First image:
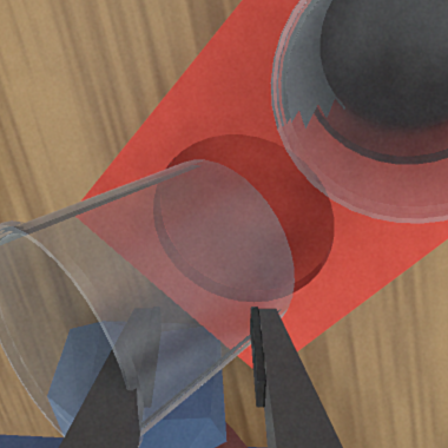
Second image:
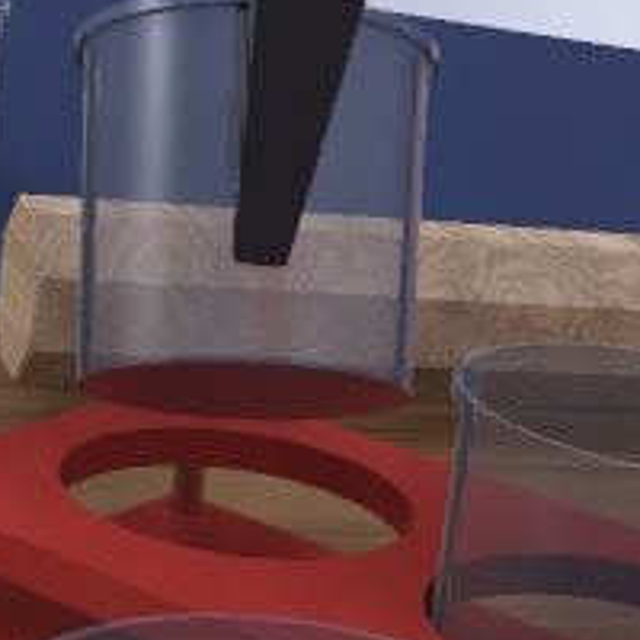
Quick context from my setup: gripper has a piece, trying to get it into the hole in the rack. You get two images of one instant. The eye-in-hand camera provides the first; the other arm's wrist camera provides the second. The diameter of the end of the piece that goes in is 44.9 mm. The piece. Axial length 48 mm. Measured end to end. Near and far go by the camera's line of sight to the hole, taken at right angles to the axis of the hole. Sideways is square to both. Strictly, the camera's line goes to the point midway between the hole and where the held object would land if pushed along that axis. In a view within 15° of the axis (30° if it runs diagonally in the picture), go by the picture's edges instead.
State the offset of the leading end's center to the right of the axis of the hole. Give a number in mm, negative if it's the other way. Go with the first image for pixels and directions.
-2
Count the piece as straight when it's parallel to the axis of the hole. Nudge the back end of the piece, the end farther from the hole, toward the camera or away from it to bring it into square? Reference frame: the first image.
Toward the camera
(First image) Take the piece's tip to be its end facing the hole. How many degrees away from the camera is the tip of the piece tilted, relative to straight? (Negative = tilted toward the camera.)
-14°
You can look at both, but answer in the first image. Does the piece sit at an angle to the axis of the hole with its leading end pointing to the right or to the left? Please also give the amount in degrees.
Right, 24°
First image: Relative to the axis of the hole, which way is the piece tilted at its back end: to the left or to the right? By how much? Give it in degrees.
Left, 24°
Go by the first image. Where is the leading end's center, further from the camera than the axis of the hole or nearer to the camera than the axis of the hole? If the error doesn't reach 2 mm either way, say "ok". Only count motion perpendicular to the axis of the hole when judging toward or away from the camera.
ok
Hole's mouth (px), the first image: [240, 223]
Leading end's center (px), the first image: [219, 248]
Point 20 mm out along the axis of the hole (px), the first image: [221, 261]
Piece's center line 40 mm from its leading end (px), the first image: [84, 327]
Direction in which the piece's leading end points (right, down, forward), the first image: [0.67, -0.36, 0.65]
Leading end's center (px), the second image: [243, 393]
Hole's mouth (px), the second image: [237, 488]
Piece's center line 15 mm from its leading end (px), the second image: [247, 284]
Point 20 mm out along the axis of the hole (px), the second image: [257, 348]
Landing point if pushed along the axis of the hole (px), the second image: [230, 482]
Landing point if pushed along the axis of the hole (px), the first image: [232, 224]
